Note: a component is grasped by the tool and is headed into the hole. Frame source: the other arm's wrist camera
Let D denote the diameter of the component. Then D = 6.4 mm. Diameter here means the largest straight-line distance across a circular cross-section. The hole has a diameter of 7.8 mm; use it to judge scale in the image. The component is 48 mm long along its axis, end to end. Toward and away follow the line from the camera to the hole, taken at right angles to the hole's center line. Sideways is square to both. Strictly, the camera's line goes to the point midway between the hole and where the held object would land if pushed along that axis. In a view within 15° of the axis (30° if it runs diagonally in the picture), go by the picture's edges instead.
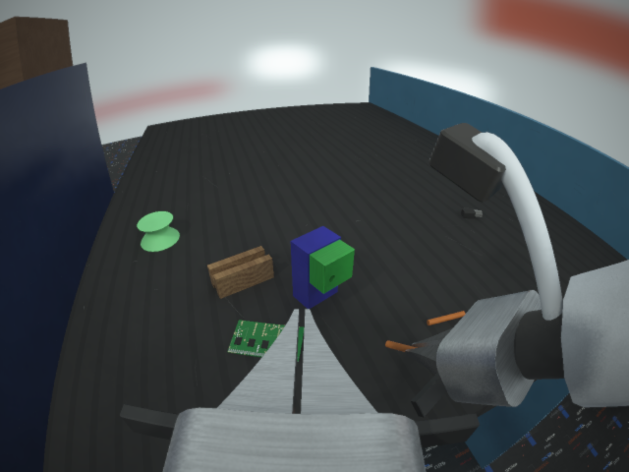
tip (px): (387, 343)
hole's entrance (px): (332, 278)
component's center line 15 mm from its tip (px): (401, 347)
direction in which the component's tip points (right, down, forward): [-0.68, -0.03, 0.73]
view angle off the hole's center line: 58°
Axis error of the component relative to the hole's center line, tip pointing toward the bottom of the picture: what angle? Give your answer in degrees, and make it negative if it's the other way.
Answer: +19
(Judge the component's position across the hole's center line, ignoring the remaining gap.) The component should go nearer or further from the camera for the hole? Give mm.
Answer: Nearer, 20.3 mm.
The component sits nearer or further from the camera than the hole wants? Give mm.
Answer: Further, 20.3 mm.
